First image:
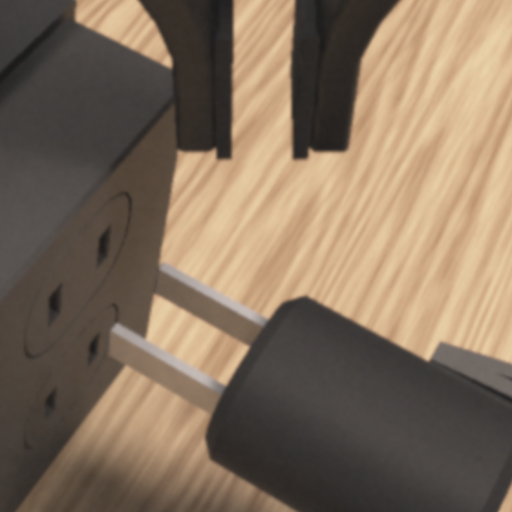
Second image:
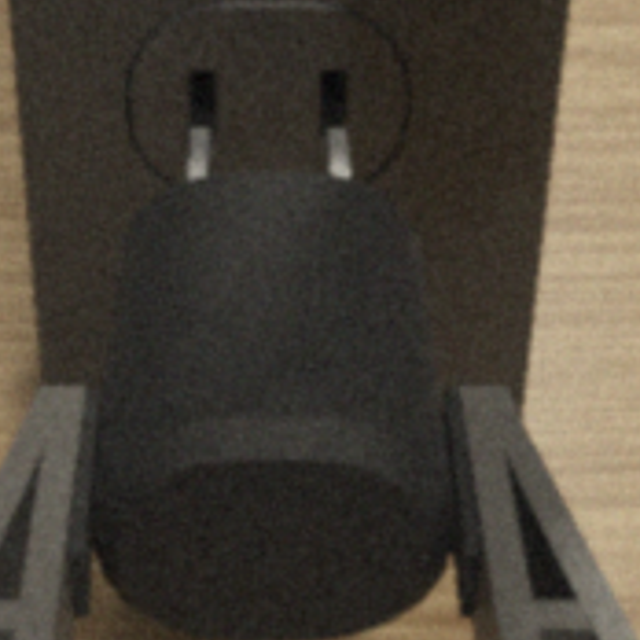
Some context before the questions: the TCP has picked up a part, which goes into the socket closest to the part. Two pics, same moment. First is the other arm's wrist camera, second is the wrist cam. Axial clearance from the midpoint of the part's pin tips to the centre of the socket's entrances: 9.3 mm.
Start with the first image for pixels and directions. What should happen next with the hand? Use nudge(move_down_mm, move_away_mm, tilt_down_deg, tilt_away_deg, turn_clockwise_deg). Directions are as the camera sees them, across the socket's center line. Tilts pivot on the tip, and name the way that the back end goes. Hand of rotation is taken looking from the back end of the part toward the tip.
nudge(0.0, 0.0, 0, 0, 0)
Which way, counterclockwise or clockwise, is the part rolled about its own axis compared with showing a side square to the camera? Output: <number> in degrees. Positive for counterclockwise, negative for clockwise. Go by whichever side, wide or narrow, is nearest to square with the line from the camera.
-32
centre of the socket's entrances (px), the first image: (79, 275)
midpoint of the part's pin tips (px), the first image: (134, 306)
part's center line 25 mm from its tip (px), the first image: (289, 394)
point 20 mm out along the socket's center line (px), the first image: (198, 343)
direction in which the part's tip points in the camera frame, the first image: [-0.84, -0.47, 0.26]
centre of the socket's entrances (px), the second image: (267, 105)
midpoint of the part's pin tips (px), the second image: (268, 156)
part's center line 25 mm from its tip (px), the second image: (270, 313)
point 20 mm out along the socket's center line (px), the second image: (269, 219)
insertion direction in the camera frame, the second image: [0.00, -0.63, 0.78]
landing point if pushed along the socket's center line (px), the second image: (267, 105)
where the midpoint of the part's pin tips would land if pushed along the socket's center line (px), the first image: (79, 275)
